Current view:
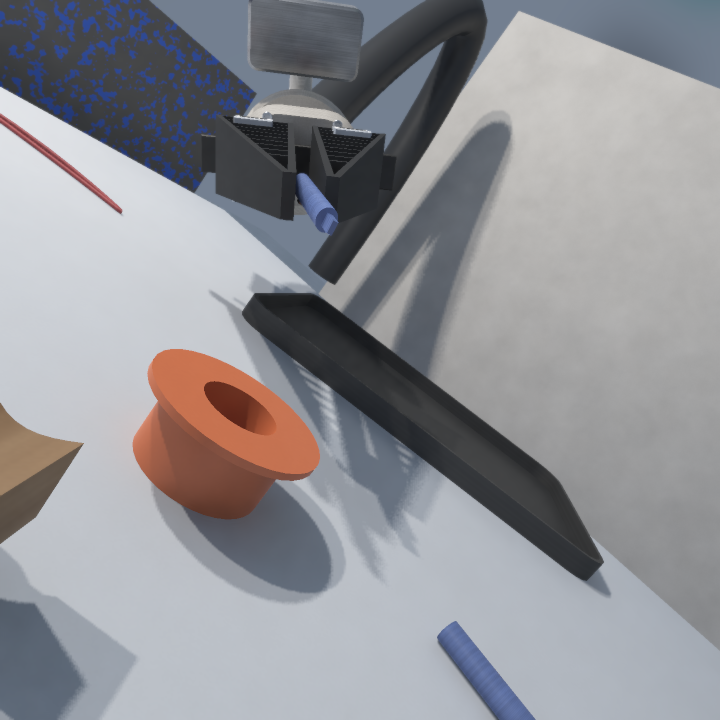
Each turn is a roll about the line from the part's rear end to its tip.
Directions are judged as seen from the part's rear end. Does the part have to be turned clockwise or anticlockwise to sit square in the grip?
Clockwise
